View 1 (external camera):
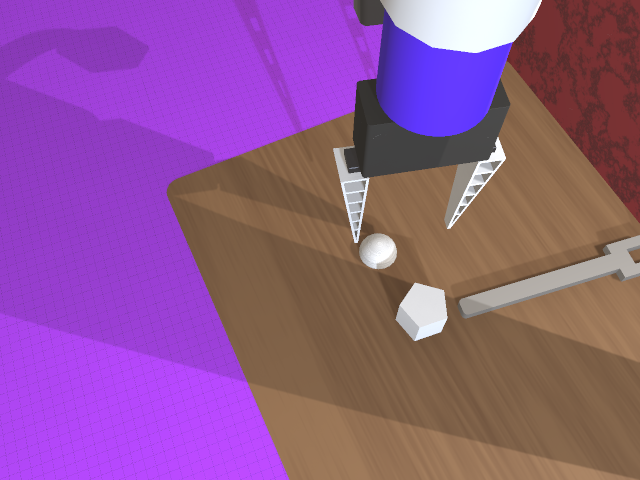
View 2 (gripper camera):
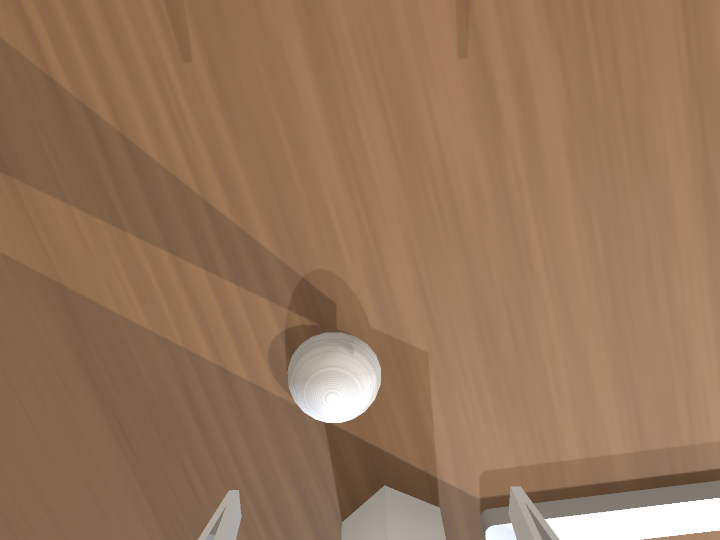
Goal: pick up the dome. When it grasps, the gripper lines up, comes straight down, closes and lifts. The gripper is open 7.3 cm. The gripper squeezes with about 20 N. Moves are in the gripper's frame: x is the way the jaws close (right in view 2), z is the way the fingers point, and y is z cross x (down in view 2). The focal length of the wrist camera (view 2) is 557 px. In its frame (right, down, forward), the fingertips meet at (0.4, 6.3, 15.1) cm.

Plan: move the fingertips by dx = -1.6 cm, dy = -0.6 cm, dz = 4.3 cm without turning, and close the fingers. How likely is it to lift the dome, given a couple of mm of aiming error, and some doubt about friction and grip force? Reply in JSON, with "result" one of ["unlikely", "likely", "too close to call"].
{"result": "too close to call"}

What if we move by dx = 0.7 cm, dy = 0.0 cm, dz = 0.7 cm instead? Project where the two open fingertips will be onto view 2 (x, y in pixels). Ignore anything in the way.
(269, 485) and (527, 481)

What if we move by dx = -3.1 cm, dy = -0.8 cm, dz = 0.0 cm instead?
(119, 479) and (393, 475)
